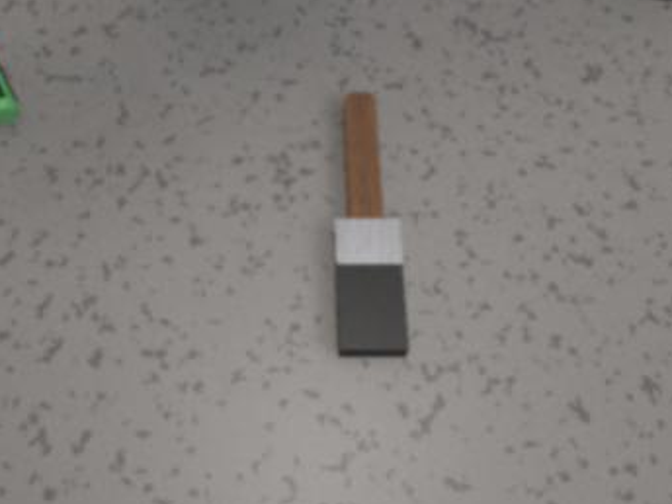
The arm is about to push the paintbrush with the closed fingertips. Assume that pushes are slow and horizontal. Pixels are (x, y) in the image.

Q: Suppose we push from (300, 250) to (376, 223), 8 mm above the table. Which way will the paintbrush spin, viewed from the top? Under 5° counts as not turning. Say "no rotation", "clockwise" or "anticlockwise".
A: no rotation
